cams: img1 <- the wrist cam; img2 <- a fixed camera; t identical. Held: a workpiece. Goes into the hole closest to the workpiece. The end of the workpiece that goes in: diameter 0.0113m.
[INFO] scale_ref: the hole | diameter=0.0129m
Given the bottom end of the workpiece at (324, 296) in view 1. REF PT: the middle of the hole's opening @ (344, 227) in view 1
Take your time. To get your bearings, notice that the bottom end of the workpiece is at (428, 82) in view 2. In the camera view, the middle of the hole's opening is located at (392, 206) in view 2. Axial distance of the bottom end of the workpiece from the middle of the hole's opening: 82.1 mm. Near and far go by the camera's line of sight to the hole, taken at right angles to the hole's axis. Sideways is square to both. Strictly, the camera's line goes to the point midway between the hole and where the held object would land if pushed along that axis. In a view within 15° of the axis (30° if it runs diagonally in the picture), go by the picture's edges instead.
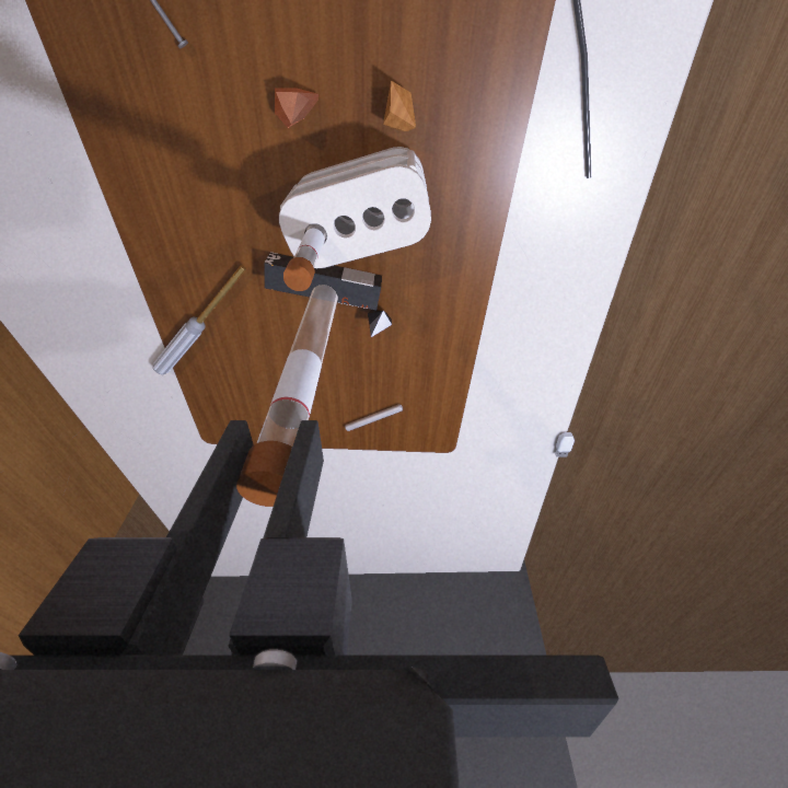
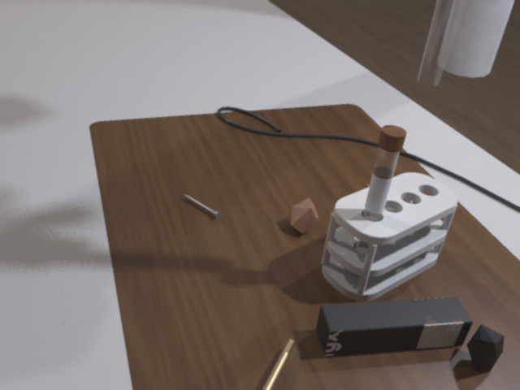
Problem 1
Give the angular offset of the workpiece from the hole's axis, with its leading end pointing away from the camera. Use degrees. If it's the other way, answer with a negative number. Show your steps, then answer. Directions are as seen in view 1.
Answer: Leading end at (324, 296)
50 mm back along its center line: (304, 362)
If it were straight, that would be at (303, 366)
The difference has a component of 4.9 px closer to the camera
At about 2.28 px/mm, that's 4.9 / 2.28 = 2.1 mm
Its tail end leans asin(2.1 / 50) = 2° that way, so its leading end points farther from the camera
Answer: 2

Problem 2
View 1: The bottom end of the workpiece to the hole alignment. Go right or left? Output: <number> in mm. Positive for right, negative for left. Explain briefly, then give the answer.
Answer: Leading end at (324, 296), hole at (344, 227)
Gap along the axis ≈ 82.1 mm
Pushed straight in, it lands at (344, 228)
Its miss has a component of 0.7 px right
Scale that way ≈ 1.77 px/mm
Offset = 0.7 / 1.77 = 0.4 mm
Answer: -0.4
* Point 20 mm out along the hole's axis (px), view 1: (340, 240)
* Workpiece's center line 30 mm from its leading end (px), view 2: (442, 25)
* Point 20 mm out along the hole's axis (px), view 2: (399, 179)
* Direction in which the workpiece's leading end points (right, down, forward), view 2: [-0.08, 0.84, 0.53]
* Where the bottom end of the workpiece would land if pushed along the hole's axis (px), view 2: (392, 206)

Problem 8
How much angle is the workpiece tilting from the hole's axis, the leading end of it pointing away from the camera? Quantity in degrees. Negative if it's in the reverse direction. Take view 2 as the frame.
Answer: -2
